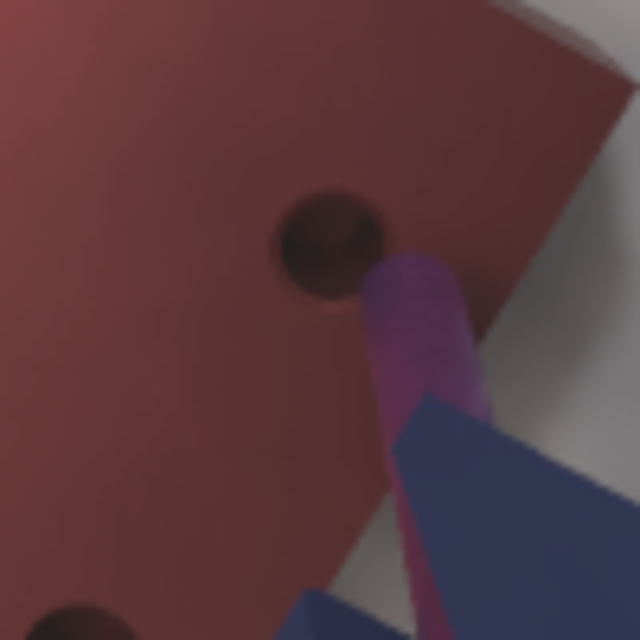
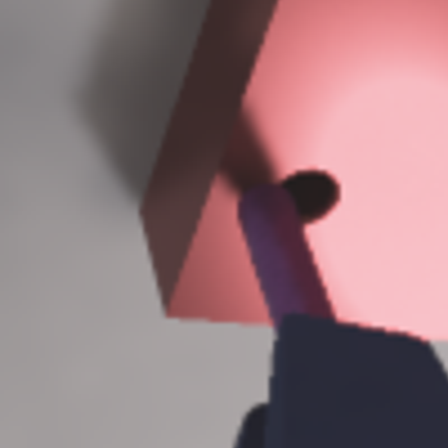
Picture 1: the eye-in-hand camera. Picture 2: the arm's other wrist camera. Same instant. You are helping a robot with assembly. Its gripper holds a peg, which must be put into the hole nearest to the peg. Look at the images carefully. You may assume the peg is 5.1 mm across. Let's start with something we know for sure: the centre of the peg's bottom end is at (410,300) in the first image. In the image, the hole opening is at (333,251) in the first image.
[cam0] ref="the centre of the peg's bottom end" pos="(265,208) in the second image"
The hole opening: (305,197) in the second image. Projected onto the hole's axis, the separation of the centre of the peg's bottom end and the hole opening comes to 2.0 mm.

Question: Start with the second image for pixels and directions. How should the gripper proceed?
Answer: Swing the peg's tail end 8 deg away from the camera, pivoting on its leading end. Shift the peg 3.7 mm right and 2.1 mm away from the camera. Then push it straight in.
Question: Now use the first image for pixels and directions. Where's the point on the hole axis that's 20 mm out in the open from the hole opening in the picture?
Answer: (363,349)
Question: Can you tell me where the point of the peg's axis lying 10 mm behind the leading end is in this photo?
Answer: (427,378)
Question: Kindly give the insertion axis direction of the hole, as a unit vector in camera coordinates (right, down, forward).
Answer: [0.13, -0.11, 0.98]
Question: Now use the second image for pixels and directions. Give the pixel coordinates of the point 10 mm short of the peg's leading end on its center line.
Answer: (287,272)
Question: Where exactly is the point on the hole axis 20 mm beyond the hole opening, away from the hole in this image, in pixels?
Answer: (361,355)
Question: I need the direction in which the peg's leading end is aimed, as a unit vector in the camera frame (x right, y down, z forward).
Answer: [-0.22, -0.42, 0.88]
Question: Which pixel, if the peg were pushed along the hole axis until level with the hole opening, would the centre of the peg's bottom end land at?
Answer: (260,194)
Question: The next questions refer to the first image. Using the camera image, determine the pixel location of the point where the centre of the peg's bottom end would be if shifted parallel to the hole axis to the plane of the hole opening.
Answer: (407,291)
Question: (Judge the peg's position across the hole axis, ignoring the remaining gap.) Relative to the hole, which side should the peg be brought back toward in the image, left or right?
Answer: Left
